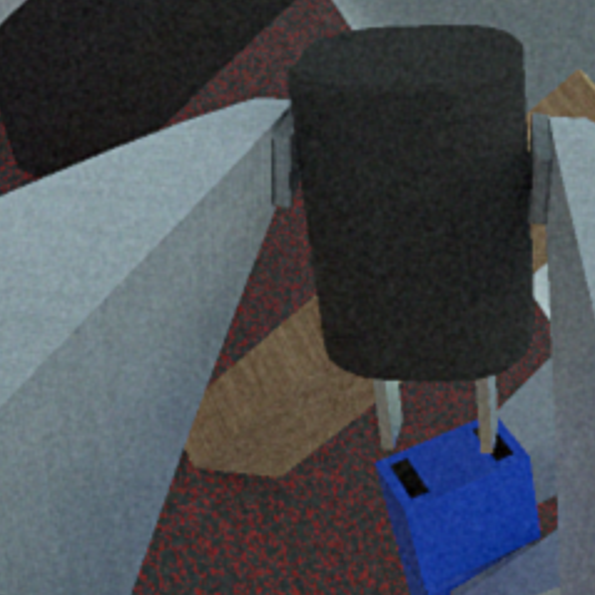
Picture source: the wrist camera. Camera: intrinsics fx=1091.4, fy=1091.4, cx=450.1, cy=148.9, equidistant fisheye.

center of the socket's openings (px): [451, 459]
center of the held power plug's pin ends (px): [440, 438]
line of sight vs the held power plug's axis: 52.2 degrees
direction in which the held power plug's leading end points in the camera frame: [0.07, 0.92, 0.39]
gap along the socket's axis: 0.76 cm
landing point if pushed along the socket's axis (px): [449, 478]
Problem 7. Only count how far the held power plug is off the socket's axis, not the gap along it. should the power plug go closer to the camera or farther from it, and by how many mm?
farther from the camera, 3.4 mm
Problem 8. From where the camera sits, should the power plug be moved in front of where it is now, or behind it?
behind
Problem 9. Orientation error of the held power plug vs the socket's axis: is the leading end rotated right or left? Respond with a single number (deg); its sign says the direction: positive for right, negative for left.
-4.9
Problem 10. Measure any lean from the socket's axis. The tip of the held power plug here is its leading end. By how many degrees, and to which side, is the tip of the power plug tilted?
4.9° to the left
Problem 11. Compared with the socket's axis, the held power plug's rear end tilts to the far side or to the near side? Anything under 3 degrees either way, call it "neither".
far side
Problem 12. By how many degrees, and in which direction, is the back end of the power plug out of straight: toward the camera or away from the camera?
5.4°, away from the camera
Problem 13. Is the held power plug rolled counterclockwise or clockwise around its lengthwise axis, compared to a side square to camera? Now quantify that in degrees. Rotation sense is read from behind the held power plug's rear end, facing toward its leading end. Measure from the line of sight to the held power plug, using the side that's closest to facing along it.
12.0 degrees clockwise
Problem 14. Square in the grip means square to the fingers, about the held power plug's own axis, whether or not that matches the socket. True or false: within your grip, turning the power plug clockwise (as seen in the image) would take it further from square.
True
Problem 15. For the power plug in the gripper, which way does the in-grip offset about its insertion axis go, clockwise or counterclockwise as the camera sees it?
clockwise
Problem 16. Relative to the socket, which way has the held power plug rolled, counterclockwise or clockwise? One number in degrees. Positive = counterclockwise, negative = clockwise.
-33.1
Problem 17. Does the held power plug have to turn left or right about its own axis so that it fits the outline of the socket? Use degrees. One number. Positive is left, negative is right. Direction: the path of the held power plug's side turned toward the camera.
-33.1
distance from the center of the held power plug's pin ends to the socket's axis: 0.35 cm
